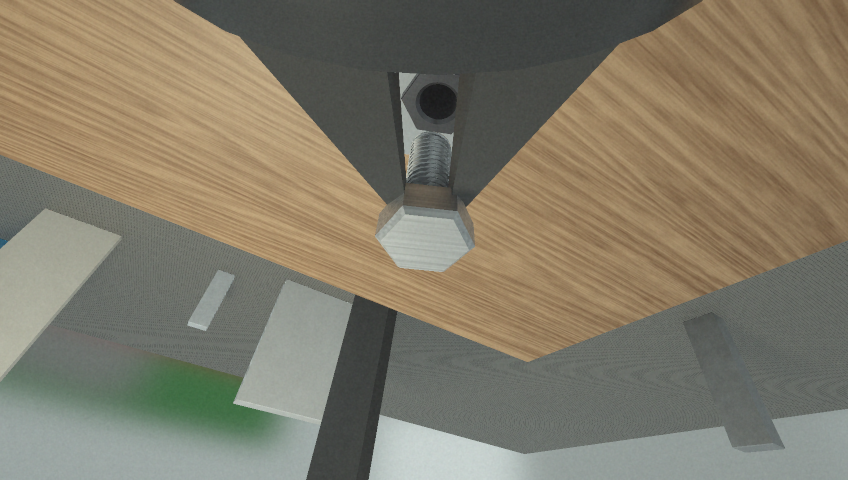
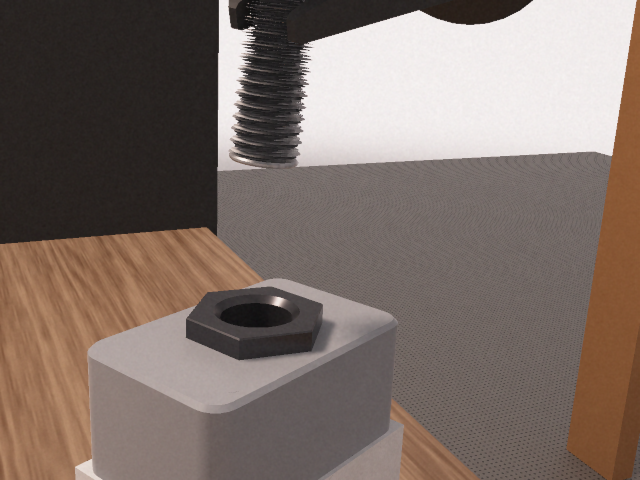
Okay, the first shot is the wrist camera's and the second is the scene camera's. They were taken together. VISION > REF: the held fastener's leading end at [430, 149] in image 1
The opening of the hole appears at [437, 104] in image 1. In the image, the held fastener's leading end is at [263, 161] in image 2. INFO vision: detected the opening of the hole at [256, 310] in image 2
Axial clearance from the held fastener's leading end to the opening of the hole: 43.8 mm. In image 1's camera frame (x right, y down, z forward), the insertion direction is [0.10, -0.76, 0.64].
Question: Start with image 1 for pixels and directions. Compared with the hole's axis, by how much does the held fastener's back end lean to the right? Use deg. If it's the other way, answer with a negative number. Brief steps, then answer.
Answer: Tip at [430, 149]
50 mm back along its center line: [426, 219]
If it were straight, that would be at [418, 226]
The difference has a component of 6.5 px to the right
At about 2.61 px/mm, that's 6.5 / 2.61 = 2.5 mm
Its back end leans asin(2.5 / 50) = 3° that way, so its tip points to the left
=> 3
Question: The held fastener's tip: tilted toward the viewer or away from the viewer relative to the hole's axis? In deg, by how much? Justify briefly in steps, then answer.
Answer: If it were straight, the held fastener would be seen about 36° from end-on
It's seen about 31° from end-on
Its back end leans 36 - 31 = 5° toward the viewer, so its tip points away from the viewer
=> 5° away
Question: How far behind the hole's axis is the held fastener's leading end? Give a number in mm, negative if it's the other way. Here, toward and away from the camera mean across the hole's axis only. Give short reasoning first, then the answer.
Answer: Image 1: tip at [430, 149], hole at [437, 104]
Image 2: tip at [263, 161], hole at [256, 310]
Let g be the gap along the axis, d the offset away from image 1's camera, and s the offset to the right in image 1
s ≈ -0.1 mm
In image 1 it looks 20.2 mm out along the axis: 0.49 g + 0.87 d = 20.2
In image 2 it looks 40.9 mm out along the axis: 0.92 g - 0.28 d - 0.26 s = 40.9
Solving: g = 44.0 mm, d = -1.5 mm
=> -1.5
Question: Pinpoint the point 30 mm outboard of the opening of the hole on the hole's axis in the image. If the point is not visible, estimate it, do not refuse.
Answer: [433, 135]
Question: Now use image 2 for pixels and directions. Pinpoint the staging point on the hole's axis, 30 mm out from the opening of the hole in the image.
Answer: [259, 210]
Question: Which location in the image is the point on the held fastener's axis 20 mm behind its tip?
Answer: [272, 88]
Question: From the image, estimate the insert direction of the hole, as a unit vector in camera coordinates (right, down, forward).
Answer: [-0.05, 0.95, 0.30]
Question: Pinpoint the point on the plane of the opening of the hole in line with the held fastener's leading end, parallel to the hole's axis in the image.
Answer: [259, 308]
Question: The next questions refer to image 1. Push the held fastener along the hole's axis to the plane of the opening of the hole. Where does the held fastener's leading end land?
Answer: [438, 102]
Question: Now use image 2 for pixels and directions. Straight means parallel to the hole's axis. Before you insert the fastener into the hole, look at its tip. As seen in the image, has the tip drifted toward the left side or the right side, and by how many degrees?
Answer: The left side, 5 degrees
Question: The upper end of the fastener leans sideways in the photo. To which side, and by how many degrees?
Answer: Right, 5°
